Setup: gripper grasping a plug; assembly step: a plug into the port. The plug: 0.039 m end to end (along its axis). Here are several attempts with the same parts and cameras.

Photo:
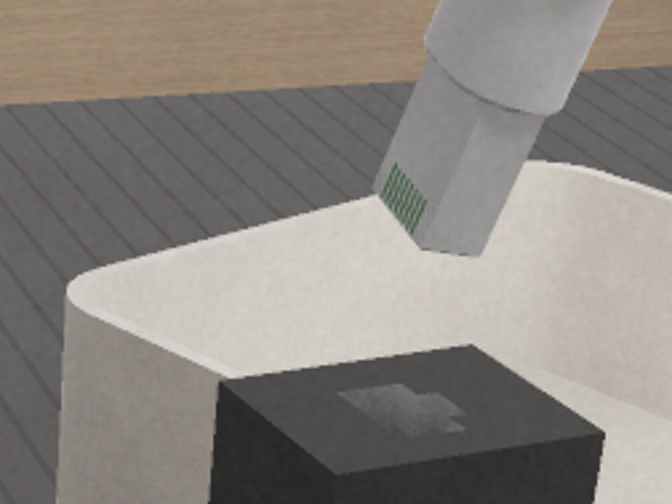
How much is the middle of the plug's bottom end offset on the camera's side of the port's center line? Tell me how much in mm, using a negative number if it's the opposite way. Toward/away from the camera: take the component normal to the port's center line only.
-0.1

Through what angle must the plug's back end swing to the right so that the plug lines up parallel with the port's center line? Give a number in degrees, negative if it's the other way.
-16.4

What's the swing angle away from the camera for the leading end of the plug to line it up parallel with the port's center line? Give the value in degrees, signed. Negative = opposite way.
-3.4
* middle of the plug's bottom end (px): (424, 224)
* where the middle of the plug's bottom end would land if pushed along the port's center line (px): (401, 410)
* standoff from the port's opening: 18.9 mm

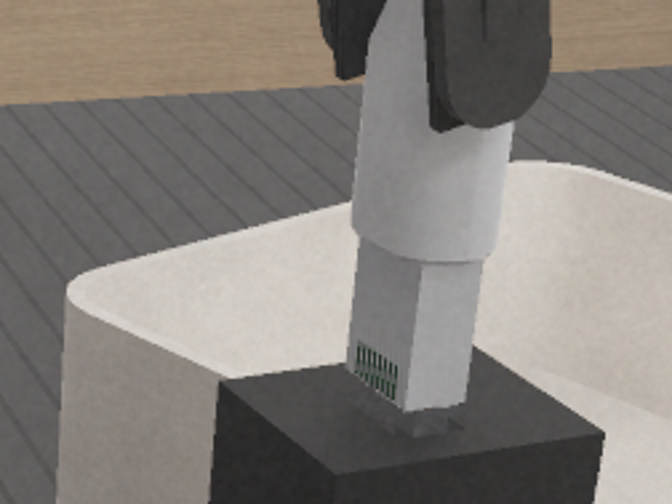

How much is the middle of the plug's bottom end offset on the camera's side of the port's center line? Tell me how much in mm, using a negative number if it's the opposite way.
0.0

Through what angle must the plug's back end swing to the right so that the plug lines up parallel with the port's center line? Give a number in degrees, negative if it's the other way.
0.0

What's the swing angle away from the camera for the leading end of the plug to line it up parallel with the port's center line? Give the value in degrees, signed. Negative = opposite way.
0.0
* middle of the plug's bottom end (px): (403, 387)
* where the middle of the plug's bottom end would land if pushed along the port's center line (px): (400, 410)
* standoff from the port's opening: 2.5 mm

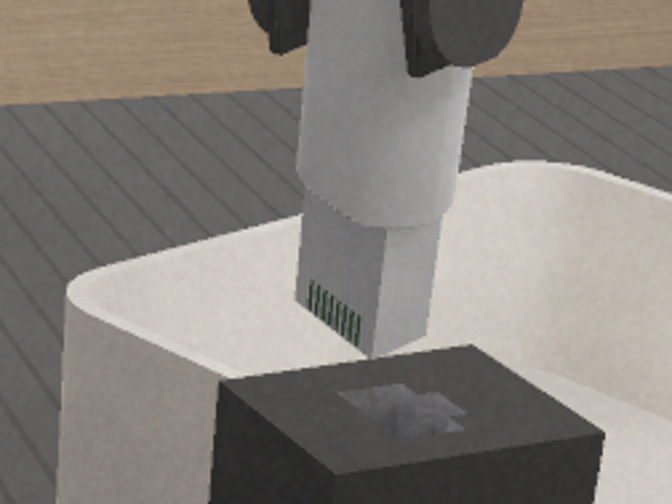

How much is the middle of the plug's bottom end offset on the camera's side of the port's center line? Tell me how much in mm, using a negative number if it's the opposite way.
2.7

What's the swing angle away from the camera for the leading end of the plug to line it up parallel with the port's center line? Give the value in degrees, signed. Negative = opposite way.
-15.6
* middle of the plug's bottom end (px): (359, 320)
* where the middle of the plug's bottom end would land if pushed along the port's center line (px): (348, 417)
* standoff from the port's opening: 10.0 mm

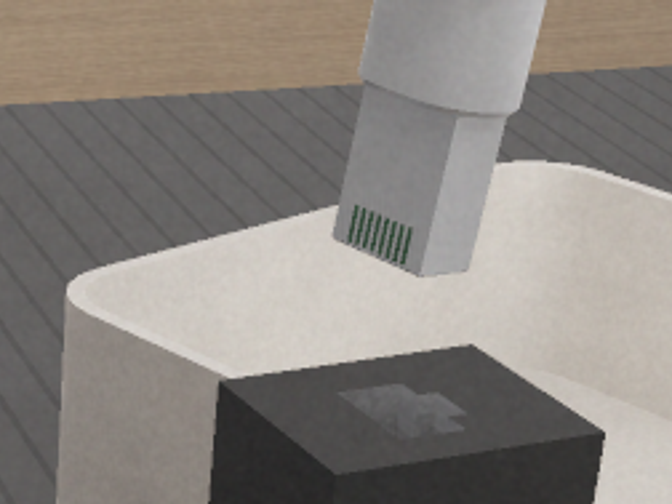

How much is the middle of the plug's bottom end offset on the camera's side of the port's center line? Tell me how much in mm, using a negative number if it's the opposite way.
3.6

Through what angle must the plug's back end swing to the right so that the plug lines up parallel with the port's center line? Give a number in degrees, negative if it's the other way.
-6.3

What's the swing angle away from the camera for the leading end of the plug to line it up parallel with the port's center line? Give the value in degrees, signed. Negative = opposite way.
4.3
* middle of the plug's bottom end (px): (398, 256)
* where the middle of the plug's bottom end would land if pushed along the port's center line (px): (379, 423)
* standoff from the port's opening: 16.9 mm

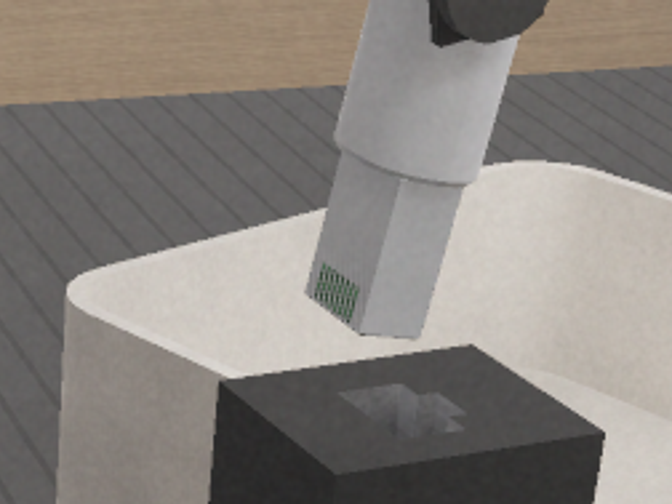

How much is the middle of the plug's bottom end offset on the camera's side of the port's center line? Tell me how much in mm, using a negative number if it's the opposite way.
2.9

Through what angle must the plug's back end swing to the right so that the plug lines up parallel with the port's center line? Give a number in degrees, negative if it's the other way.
-8.8

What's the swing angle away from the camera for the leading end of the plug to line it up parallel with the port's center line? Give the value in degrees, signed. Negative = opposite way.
5.8
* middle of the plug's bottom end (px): (360, 317)
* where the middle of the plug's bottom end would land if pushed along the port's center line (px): (349, 418)
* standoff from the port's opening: 10.4 mm

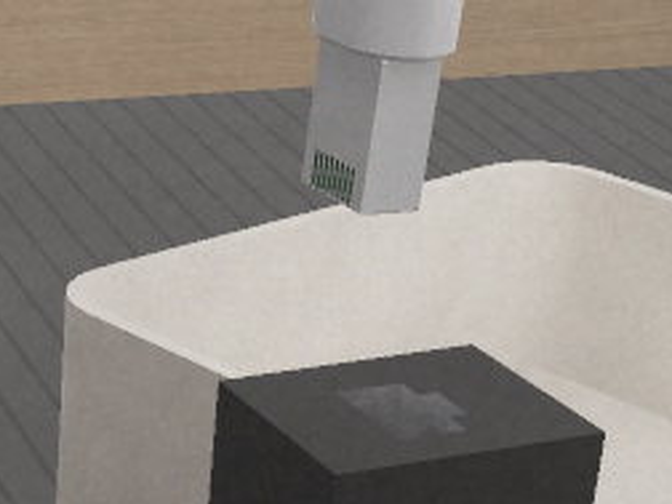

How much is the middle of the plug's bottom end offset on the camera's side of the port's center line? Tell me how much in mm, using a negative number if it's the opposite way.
-11.6

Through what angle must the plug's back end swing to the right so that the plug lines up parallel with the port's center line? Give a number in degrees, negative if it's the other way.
-2.2

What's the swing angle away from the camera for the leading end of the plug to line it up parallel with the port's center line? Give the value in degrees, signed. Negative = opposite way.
2.5
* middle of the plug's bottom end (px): (358, 197)
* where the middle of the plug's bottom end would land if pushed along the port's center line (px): (341, 361)
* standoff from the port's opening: 17.4 mm

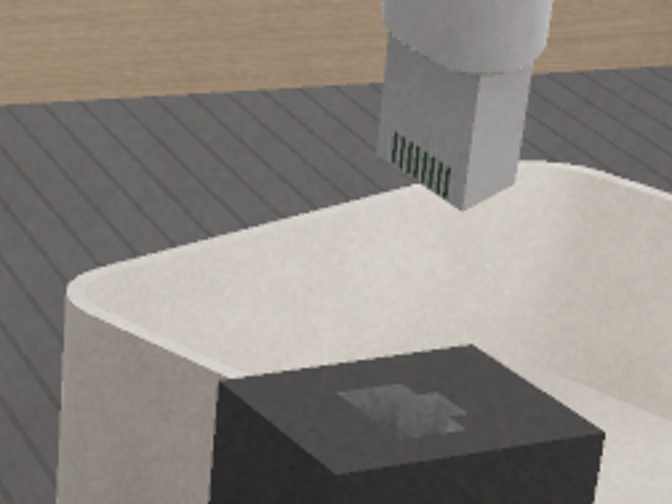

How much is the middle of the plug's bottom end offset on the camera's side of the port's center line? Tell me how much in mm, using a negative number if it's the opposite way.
-0.9

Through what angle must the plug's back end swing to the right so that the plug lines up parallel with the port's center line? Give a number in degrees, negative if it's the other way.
0.1

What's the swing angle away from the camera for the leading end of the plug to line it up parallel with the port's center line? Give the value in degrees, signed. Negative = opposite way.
-18.6
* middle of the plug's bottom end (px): (444, 171)
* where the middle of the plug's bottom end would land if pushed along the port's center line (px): (415, 408)
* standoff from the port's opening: 23.9 mm
